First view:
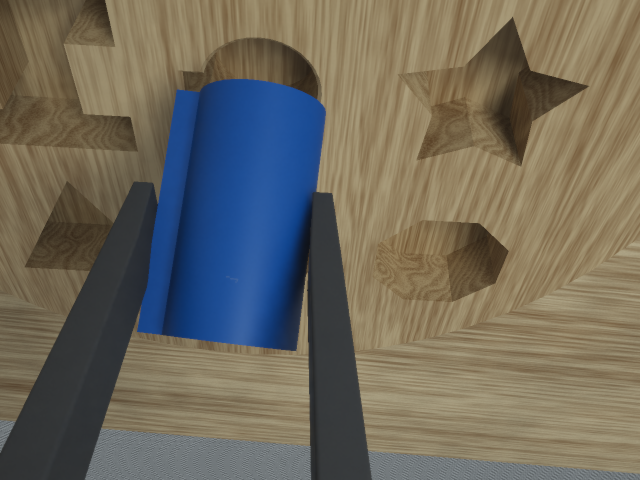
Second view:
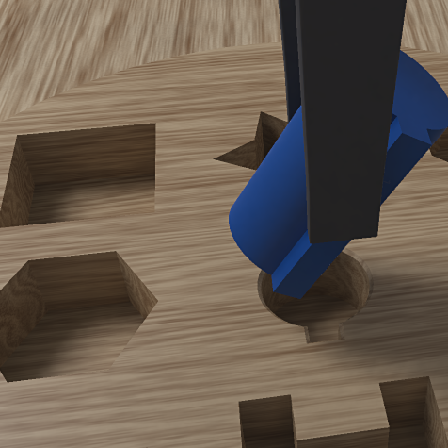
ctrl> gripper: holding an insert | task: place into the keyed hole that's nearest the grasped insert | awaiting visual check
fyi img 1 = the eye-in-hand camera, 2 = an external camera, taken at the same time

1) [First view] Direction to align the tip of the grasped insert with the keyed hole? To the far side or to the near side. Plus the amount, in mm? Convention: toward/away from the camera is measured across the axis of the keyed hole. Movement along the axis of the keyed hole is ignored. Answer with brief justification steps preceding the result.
The first view: tip at (263, 105), keyed hole at (260, 91)
The second view: tip at (279, 236), keyed hole at (315, 282)
Let g be the gap along the axis, d the offset away from the first view's camera, and s the offset to the right in the first view
s ≈ 1.2 mm
In the first view it looks 2.9 mm out along the axis: 0.61 g + 0.79 d = 2.9
In the second view it looks -8.9 mm across the axis (right is positive): 1.0 d + 0.02 s = -8.9
Solving: g = 16.3 mm, d = -8.9 mm
Answer: far side, 8.9 mm
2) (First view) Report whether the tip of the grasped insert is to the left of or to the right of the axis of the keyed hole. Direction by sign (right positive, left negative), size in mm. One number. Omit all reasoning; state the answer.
1.2
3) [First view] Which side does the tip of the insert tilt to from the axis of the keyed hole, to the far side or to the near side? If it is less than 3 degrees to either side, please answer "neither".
near side
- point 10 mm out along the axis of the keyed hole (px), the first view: (256, 116)
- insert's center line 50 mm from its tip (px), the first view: (232, 321)
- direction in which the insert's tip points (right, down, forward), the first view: [0.12, -0.98, 0.16]
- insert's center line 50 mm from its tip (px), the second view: (387, 96)
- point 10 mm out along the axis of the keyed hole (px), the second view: (314, 257)
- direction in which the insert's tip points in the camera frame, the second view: [-0.53, 0.62, 0.59]
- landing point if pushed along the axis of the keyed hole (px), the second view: (282, 279)
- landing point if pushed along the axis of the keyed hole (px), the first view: (269, 63)
